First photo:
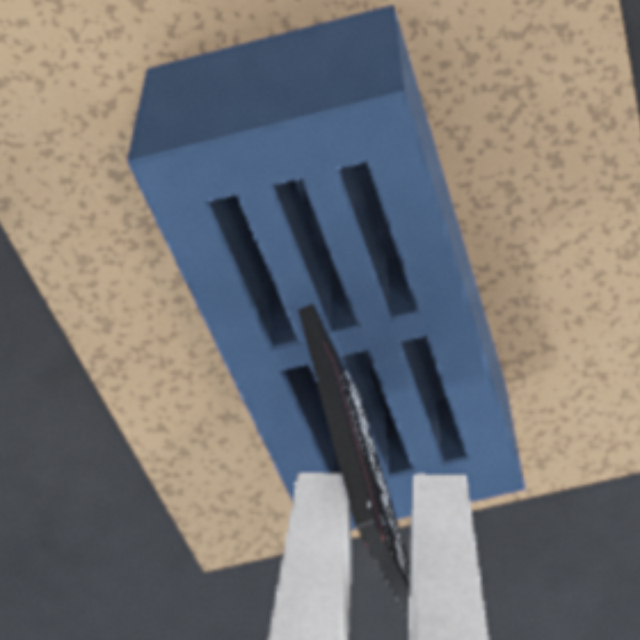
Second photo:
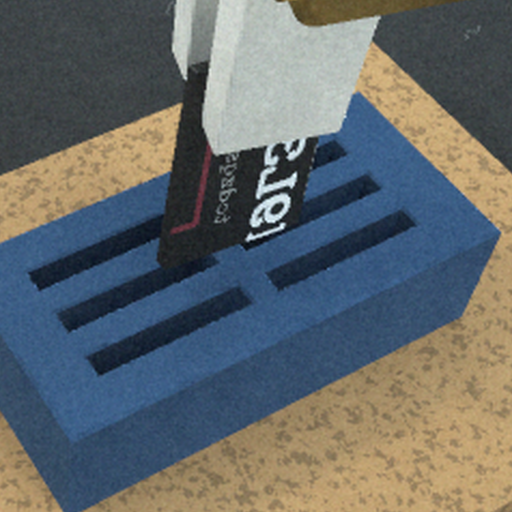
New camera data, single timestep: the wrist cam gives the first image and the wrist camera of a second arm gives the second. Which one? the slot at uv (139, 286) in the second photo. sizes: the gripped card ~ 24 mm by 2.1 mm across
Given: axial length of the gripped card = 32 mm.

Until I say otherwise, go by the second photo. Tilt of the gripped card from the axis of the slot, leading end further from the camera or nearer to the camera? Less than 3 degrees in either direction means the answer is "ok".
nearer
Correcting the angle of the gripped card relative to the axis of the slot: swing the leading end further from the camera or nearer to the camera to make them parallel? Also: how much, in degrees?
13 degrees further
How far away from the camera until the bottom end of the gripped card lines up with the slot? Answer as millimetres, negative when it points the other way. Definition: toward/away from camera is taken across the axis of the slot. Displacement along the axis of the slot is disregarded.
-7
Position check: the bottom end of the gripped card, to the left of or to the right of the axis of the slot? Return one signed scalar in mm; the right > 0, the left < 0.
12
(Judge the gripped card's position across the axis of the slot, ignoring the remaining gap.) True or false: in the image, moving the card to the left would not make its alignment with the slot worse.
True
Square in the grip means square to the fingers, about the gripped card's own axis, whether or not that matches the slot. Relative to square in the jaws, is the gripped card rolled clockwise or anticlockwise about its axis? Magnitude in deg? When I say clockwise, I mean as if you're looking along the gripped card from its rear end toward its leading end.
16 degrees anticlockwise
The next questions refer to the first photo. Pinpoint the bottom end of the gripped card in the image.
(332, 359)
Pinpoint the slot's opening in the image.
(317, 260)
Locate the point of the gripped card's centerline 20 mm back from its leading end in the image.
(367, 486)
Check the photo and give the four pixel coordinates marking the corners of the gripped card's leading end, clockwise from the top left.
(297, 308), (313, 302), (363, 406), (349, 411)
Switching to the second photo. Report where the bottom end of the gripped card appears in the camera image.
(228, 243)
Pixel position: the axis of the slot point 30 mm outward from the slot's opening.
(156, 143)
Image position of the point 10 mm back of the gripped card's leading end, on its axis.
(240, 187)
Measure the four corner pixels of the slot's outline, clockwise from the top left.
(55, 312), (206, 244), (220, 261), (68, 330)
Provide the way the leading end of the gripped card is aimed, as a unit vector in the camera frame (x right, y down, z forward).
[-0.08, 0.77, 0.63]
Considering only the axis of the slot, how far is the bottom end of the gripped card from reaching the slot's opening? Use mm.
4 mm
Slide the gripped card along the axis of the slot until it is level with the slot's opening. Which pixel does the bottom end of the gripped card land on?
(224, 261)
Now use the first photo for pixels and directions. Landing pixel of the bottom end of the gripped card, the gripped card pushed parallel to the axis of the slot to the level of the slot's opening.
(331, 337)
